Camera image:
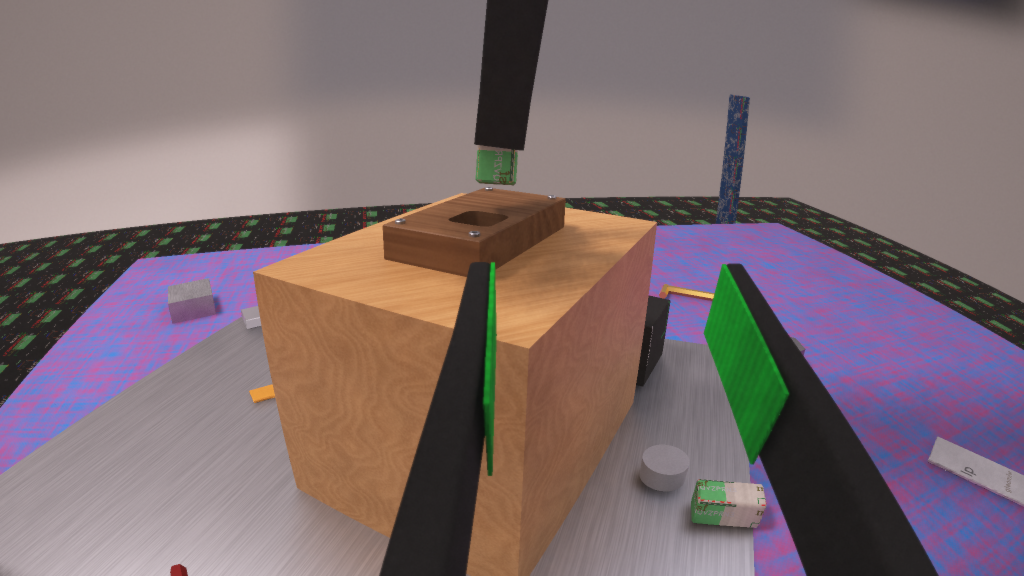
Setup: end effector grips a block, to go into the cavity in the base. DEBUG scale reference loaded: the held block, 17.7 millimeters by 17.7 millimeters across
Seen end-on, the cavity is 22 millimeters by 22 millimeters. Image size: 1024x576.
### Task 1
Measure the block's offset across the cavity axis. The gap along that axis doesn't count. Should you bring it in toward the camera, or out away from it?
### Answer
In toward the camera
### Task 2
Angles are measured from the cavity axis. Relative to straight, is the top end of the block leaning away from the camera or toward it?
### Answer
It leans 14 degrees away from the camera.
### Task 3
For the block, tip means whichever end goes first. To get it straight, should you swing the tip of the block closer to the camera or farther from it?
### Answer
farther
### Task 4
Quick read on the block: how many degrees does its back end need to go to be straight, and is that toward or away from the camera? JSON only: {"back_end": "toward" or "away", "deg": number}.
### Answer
{"back_end": "toward", "deg": 14}
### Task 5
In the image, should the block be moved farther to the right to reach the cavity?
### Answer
No
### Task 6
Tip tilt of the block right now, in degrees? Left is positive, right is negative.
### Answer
+3°
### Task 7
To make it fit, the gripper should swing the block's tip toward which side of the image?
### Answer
Right
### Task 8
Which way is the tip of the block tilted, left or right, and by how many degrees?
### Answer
Left, 3 degrees
